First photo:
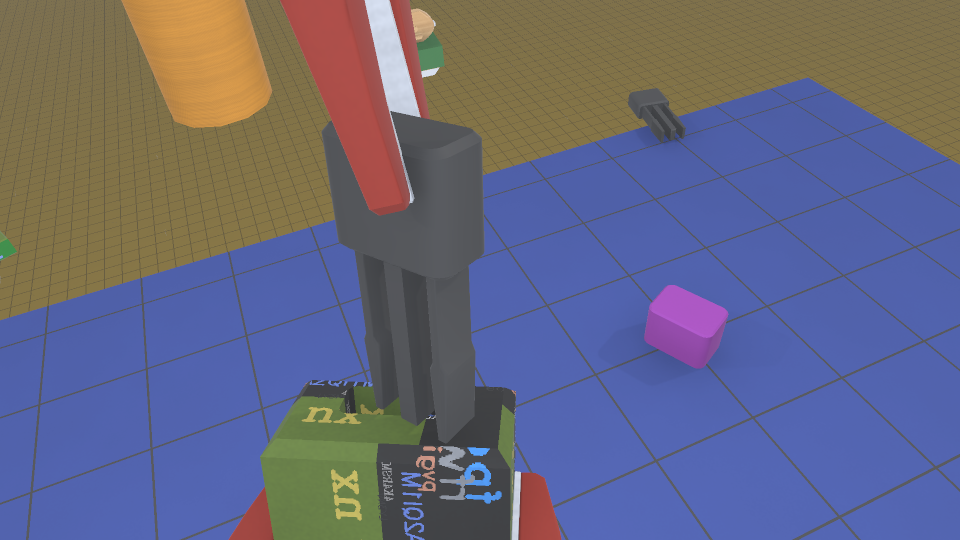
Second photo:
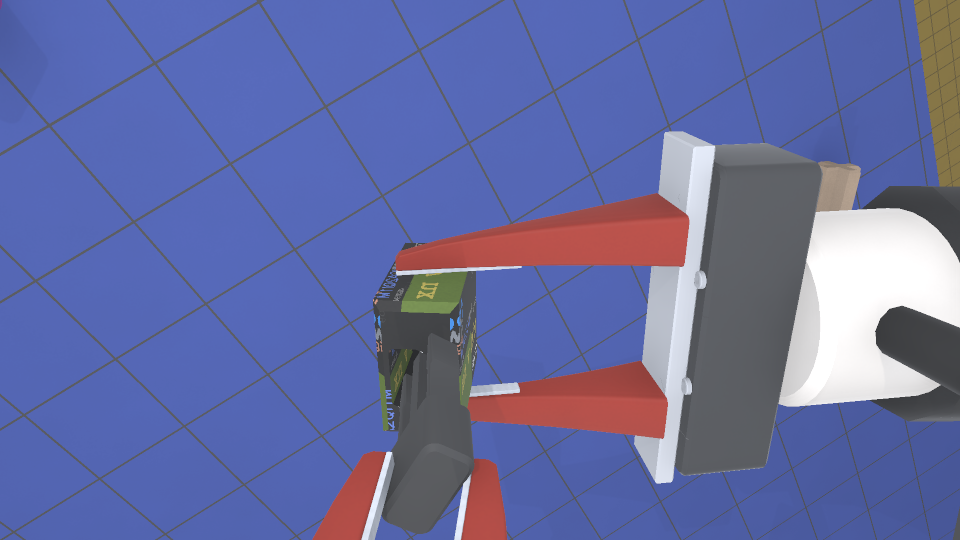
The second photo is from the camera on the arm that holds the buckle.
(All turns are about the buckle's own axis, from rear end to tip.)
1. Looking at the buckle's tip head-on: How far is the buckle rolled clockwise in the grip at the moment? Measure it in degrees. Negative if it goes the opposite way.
-31
